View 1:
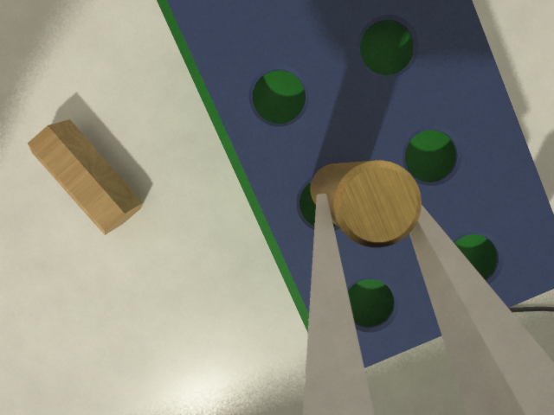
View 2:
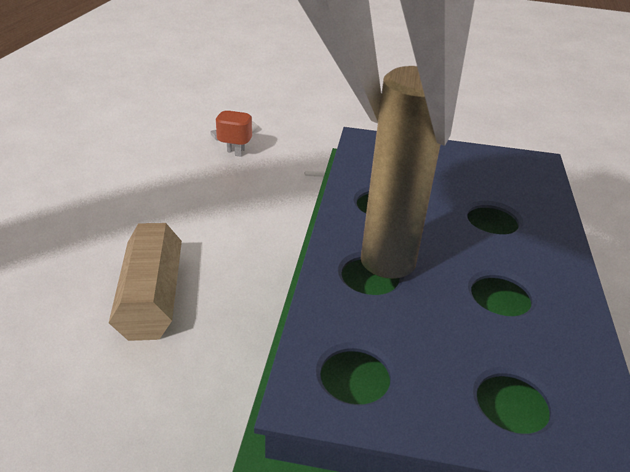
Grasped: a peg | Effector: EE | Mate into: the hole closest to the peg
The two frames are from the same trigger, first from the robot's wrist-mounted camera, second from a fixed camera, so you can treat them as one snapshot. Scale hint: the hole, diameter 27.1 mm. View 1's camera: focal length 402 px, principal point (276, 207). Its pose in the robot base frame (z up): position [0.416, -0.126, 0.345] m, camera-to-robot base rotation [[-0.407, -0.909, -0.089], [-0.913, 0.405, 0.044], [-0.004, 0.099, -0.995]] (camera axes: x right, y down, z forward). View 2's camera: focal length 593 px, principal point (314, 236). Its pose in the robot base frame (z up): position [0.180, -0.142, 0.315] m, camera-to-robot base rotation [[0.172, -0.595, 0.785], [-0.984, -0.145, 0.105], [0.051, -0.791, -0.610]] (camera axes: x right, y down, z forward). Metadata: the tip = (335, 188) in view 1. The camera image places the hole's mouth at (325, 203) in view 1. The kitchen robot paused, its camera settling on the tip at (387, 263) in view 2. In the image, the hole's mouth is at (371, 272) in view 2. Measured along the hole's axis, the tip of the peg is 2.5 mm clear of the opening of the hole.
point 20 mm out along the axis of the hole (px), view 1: (330, 206)
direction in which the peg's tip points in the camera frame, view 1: [0.00, -0.10, 1.00]
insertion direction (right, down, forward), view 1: [0.00, -0.10, 1.00]
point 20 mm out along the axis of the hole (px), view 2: (375, 237)
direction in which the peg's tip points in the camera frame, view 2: [-0.05, 0.79, 0.61]
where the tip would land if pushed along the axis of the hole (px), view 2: (387, 267)
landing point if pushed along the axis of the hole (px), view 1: (334, 188)

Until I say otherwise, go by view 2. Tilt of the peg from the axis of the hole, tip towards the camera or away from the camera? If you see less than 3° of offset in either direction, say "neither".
neither

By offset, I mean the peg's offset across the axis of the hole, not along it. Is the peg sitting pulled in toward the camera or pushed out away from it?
Pushed out away from the camera, 5.3 mm.

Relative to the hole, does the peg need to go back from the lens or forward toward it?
Forward toward the lens, 5.3 mm.

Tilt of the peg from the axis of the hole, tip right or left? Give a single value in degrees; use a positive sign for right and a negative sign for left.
0

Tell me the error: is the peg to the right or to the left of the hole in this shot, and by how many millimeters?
To the right, 7.0 millimeters
